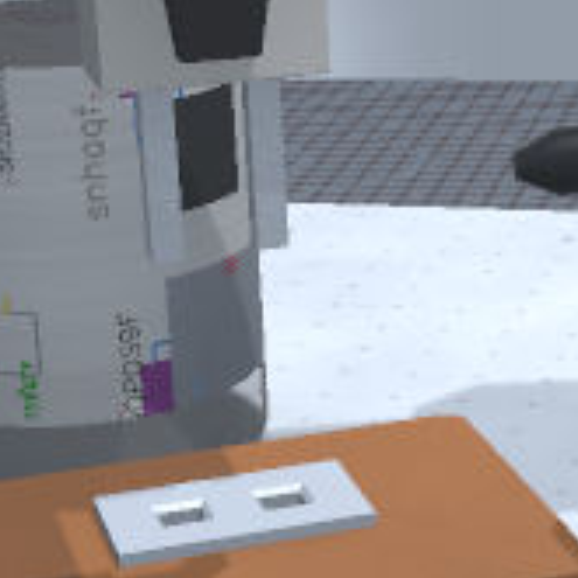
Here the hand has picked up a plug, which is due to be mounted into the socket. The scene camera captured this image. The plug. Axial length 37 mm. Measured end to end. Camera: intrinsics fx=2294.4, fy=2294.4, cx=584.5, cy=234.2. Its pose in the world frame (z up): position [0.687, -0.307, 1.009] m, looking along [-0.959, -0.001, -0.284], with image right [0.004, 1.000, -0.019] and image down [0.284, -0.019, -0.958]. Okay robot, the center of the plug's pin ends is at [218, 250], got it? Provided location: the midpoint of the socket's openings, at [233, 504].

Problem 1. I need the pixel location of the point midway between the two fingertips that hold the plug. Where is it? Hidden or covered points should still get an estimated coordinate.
[203, 43]
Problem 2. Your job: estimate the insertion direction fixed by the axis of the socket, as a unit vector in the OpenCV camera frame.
[0.02, 0.96, 0.28]
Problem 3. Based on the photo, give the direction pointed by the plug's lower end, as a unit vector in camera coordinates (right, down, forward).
[0.02, 0.96, 0.29]
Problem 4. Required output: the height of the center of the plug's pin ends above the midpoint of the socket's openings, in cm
3.14 cm
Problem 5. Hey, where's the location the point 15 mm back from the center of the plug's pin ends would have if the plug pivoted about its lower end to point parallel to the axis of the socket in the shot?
[209, 122]
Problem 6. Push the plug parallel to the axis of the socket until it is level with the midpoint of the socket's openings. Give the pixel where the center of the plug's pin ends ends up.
[235, 506]
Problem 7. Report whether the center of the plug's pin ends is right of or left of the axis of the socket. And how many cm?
right, 0.03 cm
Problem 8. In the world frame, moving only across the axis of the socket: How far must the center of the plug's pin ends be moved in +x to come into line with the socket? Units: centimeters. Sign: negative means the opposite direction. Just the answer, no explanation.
-0.05
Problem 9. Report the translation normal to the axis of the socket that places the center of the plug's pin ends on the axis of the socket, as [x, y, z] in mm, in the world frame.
[-0.5, -0.3, 0.0]
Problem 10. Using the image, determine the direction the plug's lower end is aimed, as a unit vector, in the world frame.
[0.00, 0.00, -1.00]
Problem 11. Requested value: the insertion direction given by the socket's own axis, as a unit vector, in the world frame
[0.00, 0.00, -1.00]
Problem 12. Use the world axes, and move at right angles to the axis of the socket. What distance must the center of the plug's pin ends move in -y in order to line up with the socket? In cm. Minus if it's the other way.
0.03
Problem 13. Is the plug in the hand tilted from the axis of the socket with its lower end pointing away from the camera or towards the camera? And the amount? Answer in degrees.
away, 0.1°
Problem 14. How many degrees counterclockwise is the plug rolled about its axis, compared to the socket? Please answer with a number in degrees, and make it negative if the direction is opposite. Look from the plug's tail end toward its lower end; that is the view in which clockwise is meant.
0.0
